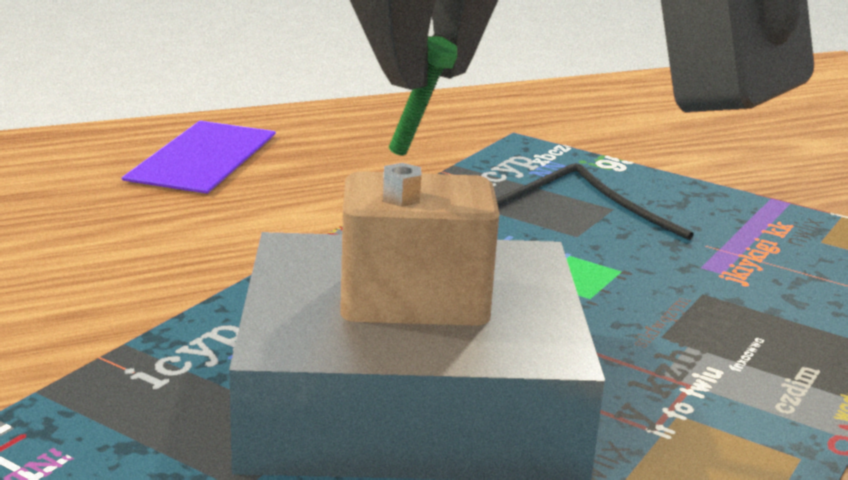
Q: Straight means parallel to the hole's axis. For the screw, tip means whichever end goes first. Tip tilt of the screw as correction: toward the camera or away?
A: As correction, the tip should be tilted 11° toward the camera.

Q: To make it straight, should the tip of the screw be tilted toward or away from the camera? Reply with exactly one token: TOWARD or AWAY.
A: TOWARD

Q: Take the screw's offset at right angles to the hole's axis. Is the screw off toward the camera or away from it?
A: toward

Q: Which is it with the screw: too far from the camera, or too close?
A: Too close to the camera, 2.5 mm.

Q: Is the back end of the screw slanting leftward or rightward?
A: It slants rightward.

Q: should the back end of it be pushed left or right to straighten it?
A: left

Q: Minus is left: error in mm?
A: -2.2 mm

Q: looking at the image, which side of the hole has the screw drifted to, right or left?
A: left

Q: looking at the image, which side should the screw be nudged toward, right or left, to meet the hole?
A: right
